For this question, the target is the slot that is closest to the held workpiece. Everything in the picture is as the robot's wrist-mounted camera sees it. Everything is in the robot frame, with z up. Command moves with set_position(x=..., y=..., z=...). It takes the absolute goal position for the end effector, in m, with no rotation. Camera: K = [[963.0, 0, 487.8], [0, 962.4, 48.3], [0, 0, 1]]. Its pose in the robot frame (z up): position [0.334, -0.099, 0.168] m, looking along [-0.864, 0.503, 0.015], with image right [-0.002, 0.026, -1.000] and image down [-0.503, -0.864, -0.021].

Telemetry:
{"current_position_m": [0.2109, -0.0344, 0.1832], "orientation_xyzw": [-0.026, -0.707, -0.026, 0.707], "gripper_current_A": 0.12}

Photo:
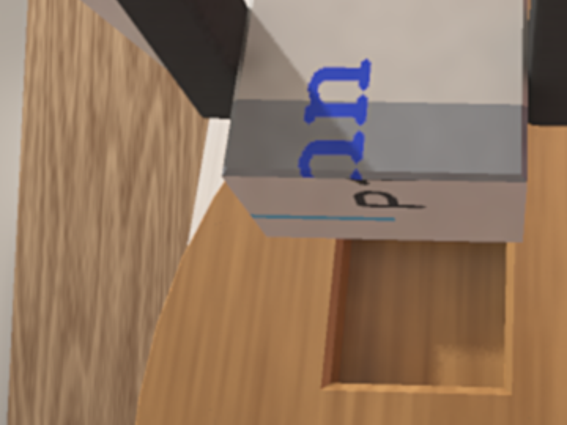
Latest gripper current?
0.12 A
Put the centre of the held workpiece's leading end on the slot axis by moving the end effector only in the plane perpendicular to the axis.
set_position(x=0.2105, y=-0.0424, z=0.1852)
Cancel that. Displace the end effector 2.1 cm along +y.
set_position(x=0.2109, y=-0.0134, z=0.1832)
